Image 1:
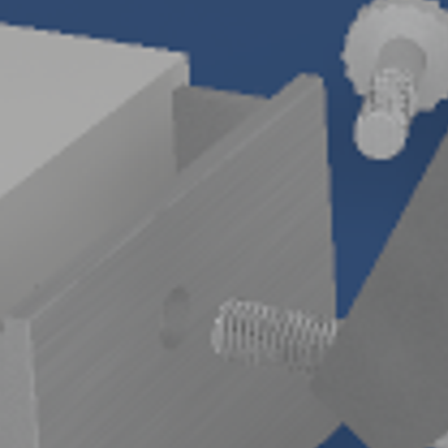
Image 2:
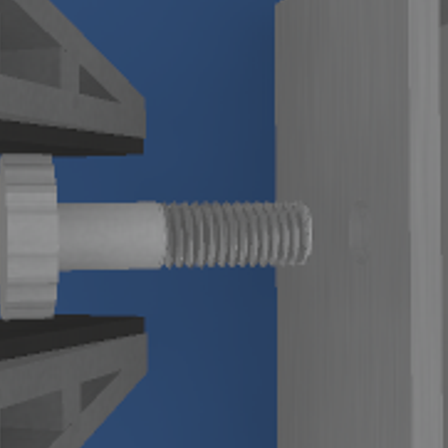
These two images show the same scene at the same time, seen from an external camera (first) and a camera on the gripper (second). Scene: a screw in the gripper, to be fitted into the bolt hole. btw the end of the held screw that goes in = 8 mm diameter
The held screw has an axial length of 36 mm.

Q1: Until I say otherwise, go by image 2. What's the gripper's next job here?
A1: It's lined up and straight, so slide it straight in.
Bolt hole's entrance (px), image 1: (175,318)
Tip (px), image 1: (226,328)
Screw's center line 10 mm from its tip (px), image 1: (296,342)
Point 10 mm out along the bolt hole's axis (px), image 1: (243,331)
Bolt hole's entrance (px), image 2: (360,232)
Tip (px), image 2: (303,233)
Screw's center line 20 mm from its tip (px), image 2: (140,235)
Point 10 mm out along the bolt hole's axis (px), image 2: (283,233)
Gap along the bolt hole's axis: 7 mm
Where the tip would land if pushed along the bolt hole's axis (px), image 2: (360,232)
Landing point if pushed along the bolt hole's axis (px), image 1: (175,318)
